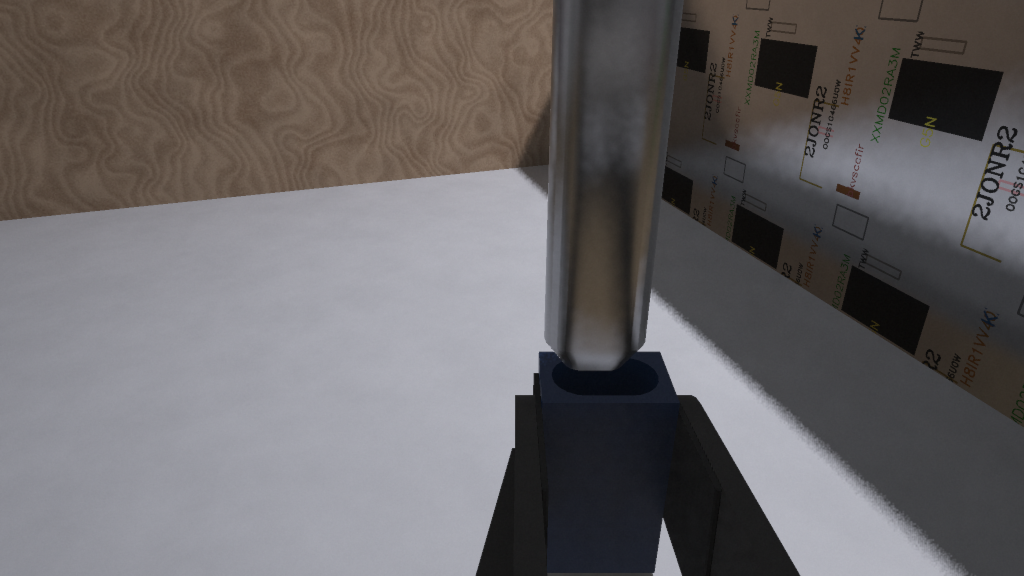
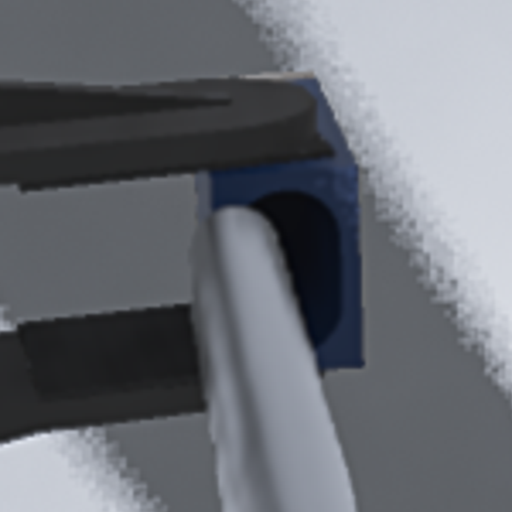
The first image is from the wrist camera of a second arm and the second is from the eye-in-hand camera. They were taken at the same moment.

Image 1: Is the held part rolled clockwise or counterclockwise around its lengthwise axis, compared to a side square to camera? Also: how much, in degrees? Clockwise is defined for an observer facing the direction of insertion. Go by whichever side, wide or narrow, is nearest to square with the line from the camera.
Counterclockwise, 8.4°
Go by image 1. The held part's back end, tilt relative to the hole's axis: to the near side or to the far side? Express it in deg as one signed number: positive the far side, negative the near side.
0.0
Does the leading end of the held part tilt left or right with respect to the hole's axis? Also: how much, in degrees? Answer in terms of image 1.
0.0°
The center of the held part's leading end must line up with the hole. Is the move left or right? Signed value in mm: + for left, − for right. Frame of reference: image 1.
-2
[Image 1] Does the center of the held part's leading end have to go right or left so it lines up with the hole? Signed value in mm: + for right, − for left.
2
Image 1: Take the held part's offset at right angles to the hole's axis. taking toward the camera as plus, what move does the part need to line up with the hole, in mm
-6 mm
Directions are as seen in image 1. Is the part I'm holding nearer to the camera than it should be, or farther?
It's nearer than it should be.
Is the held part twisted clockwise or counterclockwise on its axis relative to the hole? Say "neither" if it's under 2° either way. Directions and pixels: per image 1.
neither
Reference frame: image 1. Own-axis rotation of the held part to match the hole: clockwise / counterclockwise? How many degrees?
Counterclockwise, 0.3°
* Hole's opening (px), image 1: (604, 375)
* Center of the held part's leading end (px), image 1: (592, 361)
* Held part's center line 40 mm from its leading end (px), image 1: (613, 66)
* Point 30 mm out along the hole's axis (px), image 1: (620, 189)
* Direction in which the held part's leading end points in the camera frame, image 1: [0.00, 0.89, 0.45]
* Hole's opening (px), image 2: (288, 273)
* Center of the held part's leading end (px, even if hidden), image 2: (232, 269)
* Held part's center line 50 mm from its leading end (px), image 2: (282, 493)
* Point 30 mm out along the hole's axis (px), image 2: (322, 388)
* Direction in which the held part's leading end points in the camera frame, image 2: [0.01, -0.35, 0.94]
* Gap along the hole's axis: 6 mm
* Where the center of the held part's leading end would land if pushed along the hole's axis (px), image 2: (227, 249)
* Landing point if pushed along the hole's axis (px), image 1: (590, 397)
